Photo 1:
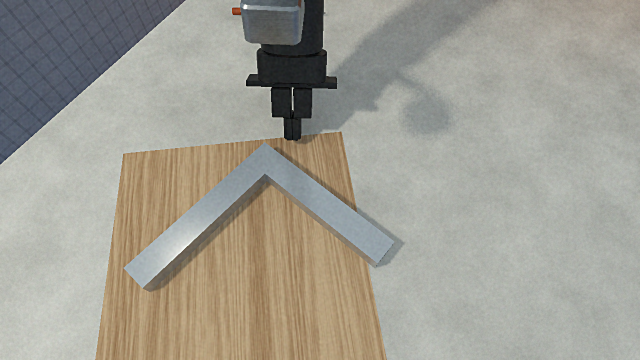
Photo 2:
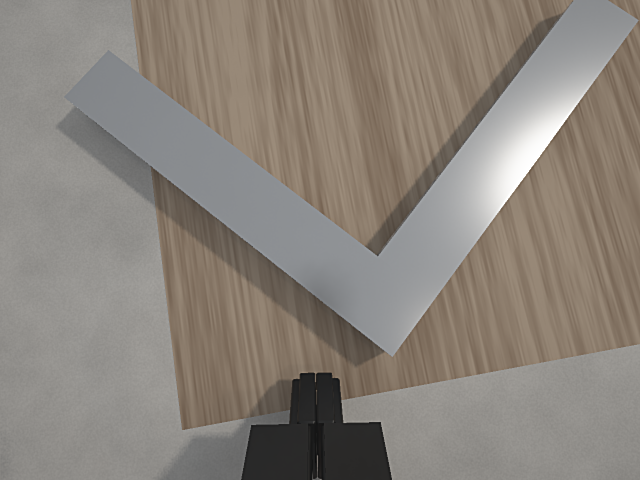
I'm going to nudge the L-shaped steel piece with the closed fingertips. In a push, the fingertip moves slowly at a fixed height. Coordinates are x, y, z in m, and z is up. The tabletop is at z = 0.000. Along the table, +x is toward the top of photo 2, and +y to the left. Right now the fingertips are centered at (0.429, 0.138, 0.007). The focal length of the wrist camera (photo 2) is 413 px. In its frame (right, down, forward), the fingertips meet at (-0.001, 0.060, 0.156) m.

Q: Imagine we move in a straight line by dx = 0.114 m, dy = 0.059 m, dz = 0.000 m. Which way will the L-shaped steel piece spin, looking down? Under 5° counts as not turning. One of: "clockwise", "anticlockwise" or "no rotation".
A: clockwise

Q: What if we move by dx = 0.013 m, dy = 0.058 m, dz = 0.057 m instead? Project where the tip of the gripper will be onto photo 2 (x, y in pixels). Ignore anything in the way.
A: (80, 394)

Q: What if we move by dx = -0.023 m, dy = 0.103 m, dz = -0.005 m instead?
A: (44, 460)
